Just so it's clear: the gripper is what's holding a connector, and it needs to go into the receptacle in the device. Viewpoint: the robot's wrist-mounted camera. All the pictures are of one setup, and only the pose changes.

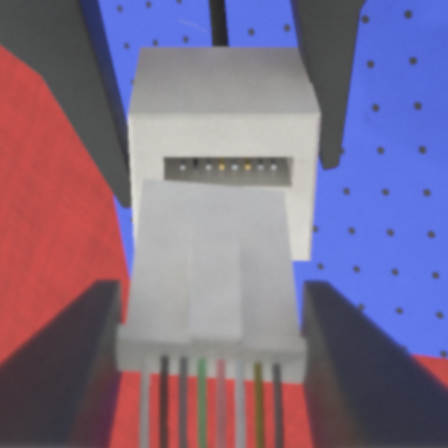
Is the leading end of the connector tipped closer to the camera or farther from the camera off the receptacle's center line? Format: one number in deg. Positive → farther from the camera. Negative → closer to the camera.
-7

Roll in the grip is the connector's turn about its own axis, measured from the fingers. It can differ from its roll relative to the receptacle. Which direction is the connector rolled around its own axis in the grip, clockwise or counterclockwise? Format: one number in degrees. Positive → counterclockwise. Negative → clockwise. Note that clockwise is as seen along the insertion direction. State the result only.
-6

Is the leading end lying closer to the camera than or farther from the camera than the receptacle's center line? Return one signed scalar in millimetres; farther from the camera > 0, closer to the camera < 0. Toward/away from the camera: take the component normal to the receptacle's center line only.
-4

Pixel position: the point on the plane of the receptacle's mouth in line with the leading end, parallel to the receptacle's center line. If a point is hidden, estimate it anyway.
(211, 150)

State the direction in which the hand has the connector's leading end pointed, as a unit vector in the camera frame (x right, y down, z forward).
[0.00, -0.59, 0.81]

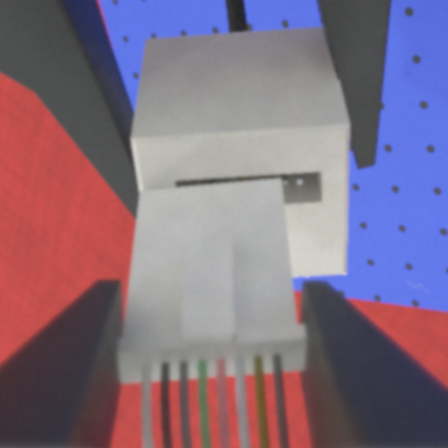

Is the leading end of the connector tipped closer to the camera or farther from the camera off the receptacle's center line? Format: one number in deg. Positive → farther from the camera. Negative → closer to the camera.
0

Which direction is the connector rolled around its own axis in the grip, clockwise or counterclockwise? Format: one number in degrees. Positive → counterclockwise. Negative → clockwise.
+7

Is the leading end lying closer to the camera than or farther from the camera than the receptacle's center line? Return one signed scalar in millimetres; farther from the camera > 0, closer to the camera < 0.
0

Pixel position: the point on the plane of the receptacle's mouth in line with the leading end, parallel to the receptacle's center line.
(212, 194)

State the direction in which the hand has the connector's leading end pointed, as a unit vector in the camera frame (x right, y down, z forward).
[0.00, -0.59, 0.81]

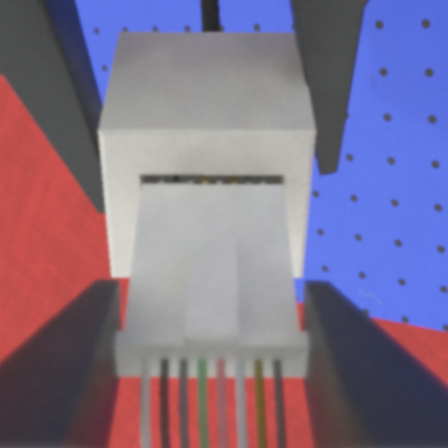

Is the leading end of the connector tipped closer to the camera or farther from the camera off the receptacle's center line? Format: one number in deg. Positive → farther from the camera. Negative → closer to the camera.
0

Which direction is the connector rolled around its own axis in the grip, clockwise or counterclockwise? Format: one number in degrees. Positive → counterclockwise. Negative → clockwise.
0

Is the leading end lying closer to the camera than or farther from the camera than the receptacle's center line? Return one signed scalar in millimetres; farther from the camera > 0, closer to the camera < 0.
0

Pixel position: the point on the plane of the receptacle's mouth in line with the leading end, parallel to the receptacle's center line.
(212, 190)

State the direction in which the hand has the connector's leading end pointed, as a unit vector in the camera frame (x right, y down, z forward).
[0.00, -0.59, 0.81]

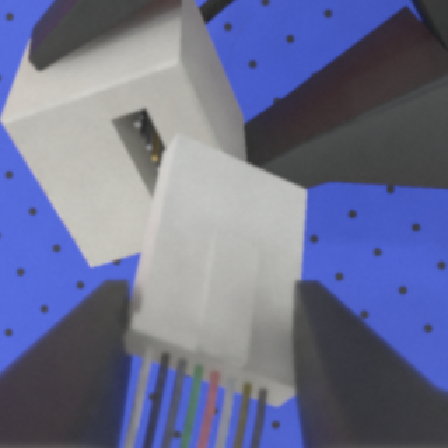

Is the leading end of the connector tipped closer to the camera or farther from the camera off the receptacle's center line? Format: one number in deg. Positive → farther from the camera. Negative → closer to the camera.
-13

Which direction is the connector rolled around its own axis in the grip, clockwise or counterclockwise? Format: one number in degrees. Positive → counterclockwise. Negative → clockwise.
-27

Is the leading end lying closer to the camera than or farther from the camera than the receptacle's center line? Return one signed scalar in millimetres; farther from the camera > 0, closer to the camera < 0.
-4

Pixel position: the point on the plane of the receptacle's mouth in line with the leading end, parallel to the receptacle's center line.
(234, 144)

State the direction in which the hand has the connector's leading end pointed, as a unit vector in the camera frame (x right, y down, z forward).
[0.12, -0.75, 0.65]

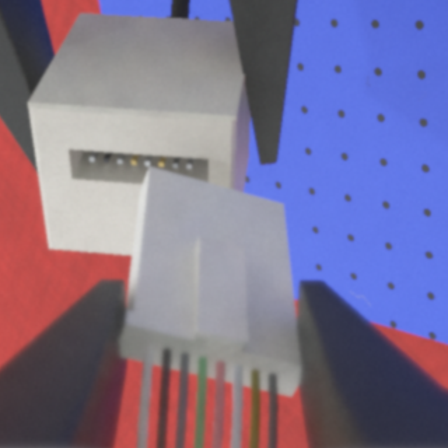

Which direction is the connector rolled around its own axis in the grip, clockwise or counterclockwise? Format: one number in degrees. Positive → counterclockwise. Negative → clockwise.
-19

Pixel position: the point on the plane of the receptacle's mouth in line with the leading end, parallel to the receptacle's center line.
(215, 178)

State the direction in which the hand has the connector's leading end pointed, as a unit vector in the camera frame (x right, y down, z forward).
[0.00, -0.59, 0.81]

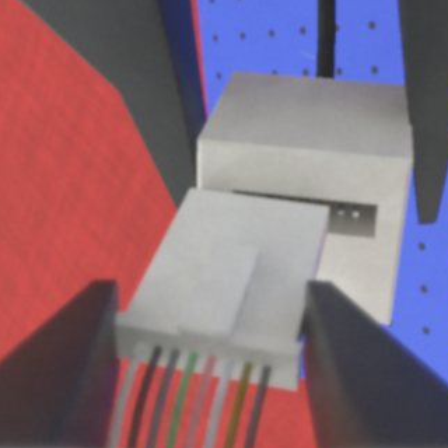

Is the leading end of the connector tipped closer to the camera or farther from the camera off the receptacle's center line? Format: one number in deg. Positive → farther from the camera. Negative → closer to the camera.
-6

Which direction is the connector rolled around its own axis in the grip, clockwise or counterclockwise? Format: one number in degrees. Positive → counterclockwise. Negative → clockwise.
0

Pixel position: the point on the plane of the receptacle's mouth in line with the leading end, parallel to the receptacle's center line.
(259, 205)

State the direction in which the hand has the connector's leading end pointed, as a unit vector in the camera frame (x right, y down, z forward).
[0.25, -0.51, 0.82]

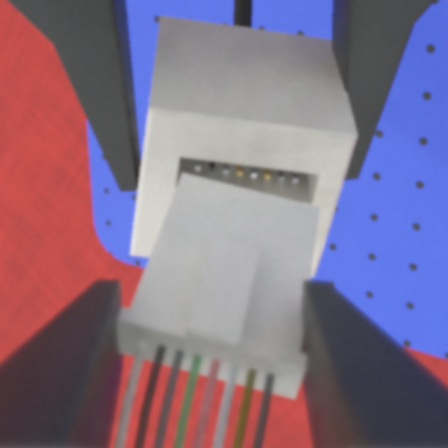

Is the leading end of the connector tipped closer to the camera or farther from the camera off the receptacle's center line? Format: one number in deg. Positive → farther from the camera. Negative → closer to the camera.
+2

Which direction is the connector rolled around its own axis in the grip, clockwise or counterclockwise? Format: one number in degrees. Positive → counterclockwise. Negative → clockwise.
-9

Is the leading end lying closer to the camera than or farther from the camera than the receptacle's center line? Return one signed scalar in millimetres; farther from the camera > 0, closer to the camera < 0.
0

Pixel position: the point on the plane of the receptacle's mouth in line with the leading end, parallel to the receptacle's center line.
(247, 181)

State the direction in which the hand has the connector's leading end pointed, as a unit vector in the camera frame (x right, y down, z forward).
[0.19, -0.56, 0.81]
